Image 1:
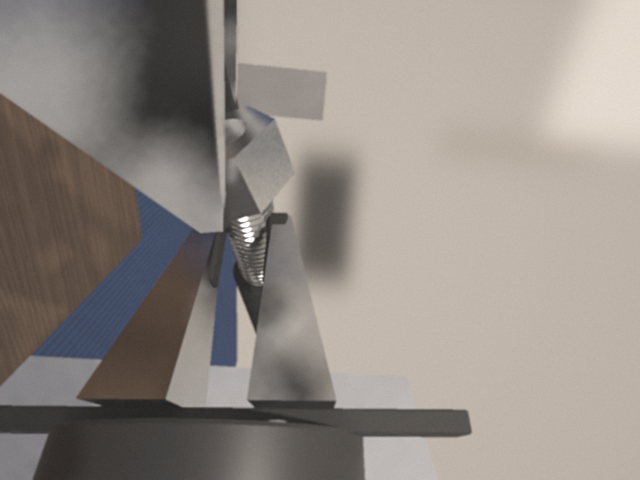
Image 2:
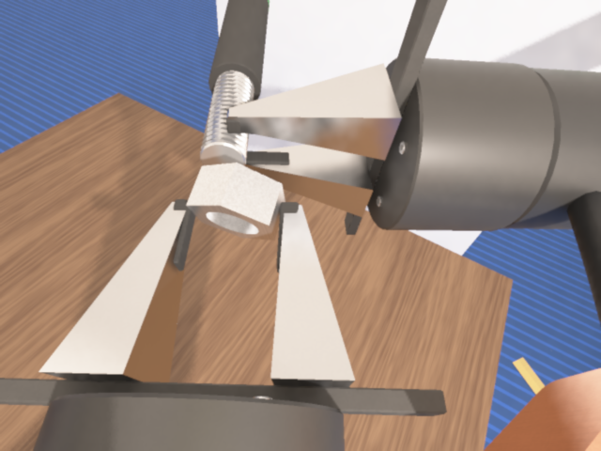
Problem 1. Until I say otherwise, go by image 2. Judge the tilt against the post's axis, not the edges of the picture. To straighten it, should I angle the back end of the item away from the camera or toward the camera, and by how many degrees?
Toward the camera, 19 degrees
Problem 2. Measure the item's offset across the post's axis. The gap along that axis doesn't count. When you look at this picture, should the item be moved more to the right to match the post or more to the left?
left
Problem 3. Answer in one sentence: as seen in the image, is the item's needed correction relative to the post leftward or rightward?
Its needed correction is leftward.
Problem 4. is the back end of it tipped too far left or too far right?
left
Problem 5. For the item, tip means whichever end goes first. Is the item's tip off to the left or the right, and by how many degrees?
The right, 11°
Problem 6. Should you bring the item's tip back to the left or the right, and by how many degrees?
The left, 11°
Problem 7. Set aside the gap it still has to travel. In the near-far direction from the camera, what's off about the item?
It's too near the camera.
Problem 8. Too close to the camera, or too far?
Too close.
